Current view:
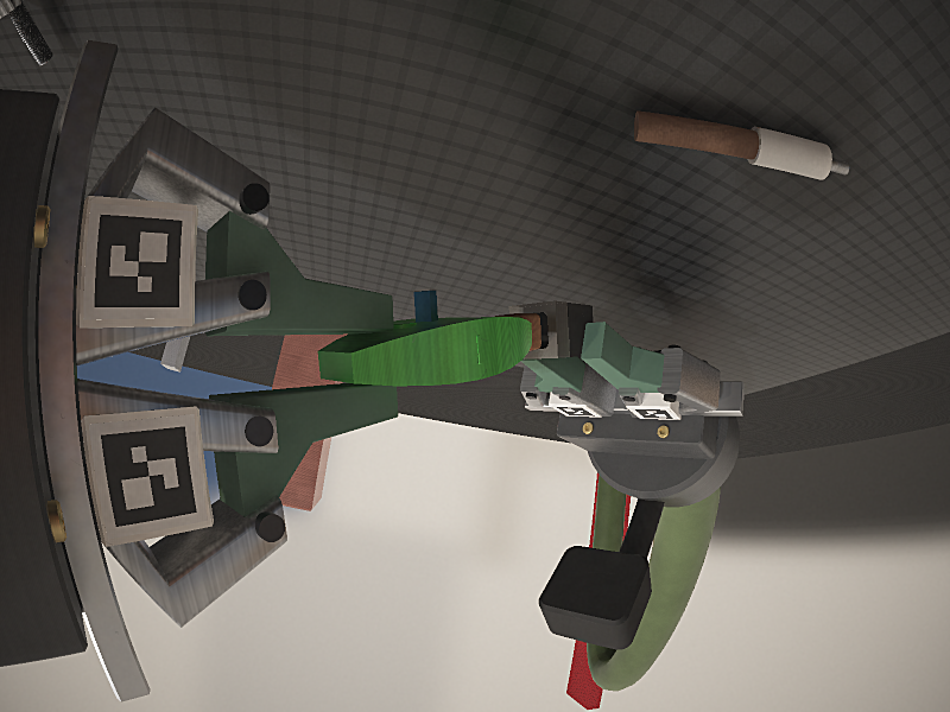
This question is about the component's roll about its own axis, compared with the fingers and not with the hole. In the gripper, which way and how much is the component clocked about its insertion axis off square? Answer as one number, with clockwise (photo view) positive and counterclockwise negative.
4°
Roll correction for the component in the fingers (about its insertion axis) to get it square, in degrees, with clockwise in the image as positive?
-4°
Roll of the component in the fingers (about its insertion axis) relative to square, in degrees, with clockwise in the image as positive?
4°
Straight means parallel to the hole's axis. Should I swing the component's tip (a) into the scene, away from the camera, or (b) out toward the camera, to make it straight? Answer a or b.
b
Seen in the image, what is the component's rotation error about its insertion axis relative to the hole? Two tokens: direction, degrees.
clockwise 4
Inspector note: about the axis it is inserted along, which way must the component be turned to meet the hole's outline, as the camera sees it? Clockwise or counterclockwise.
counterclockwise
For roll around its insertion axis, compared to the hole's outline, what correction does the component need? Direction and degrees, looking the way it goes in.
Counterclockwise 4°
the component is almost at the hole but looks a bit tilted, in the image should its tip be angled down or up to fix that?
its tip should be angled down.
